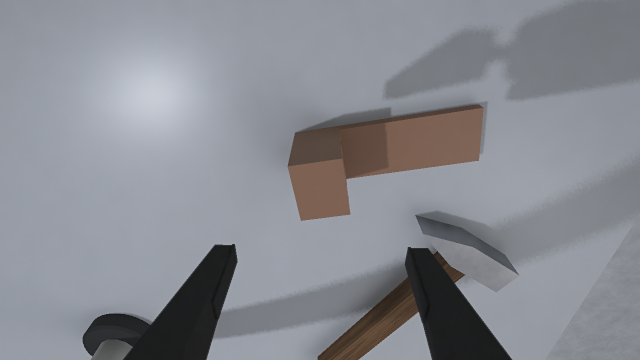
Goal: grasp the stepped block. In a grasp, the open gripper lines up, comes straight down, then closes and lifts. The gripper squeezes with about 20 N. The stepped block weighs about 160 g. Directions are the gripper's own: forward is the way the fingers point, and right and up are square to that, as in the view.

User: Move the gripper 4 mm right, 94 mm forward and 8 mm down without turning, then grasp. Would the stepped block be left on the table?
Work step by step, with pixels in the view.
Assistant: Open fingertips: (273, 174) and (382, 175)
Their height above the table: 55 mm
Way in: clear.
The fingers overlap it by 10 mm from their tips.
Width at the pads: 40 mm
Once gripped, the pads press on it about 10° from head-on.
Weight: about 160 g
Center of mass: (349, 161), 25 mm horizontally from the middle of where it's gripped
The pads can hold that.
Answer: No
